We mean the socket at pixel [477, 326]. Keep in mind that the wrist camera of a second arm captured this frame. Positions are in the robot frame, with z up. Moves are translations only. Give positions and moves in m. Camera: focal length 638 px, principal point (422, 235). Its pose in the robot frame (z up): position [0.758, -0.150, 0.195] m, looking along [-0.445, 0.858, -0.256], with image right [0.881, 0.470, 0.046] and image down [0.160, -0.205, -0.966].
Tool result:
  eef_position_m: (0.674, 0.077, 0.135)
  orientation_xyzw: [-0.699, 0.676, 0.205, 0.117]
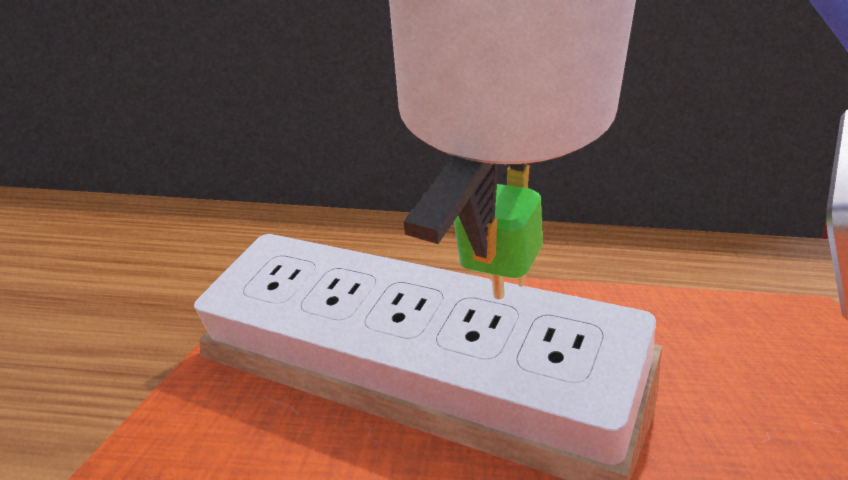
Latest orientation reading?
[-0.699, 0.676, 0.205, 0.117]
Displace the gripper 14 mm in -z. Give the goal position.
(0.674, 0.077, 0.121)
